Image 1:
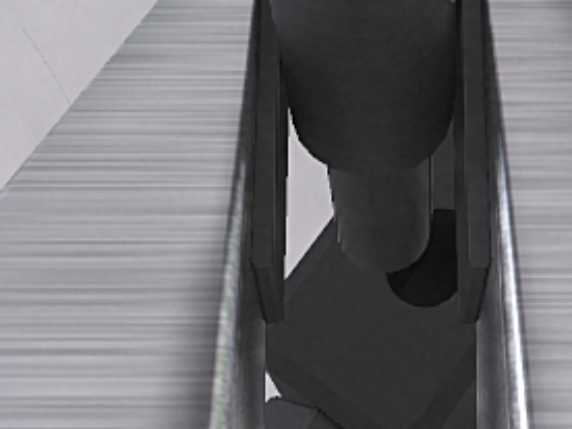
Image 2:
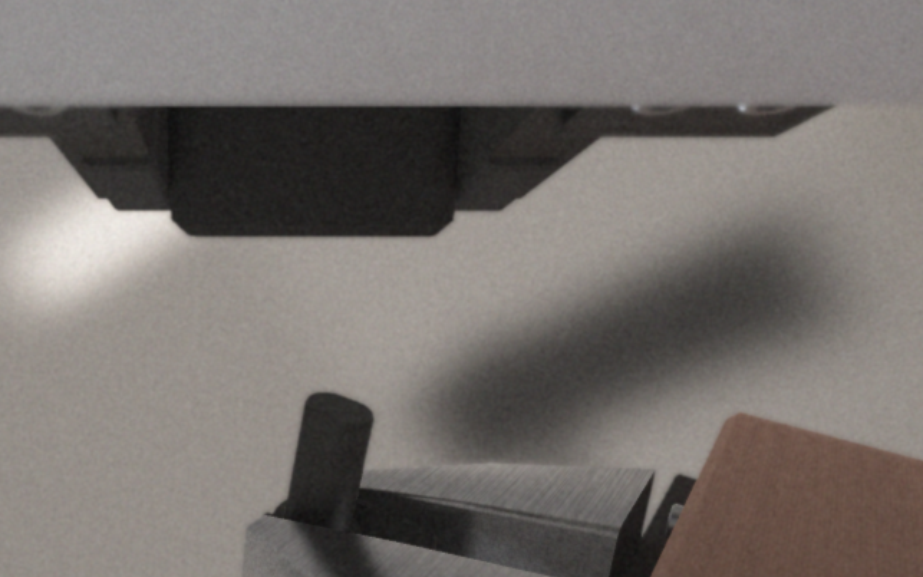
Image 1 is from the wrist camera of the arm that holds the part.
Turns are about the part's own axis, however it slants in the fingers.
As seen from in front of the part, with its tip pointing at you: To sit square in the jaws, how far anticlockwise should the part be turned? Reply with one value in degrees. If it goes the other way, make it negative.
-8
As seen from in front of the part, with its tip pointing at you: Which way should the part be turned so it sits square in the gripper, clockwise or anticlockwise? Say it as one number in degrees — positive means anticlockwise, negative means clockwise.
-8
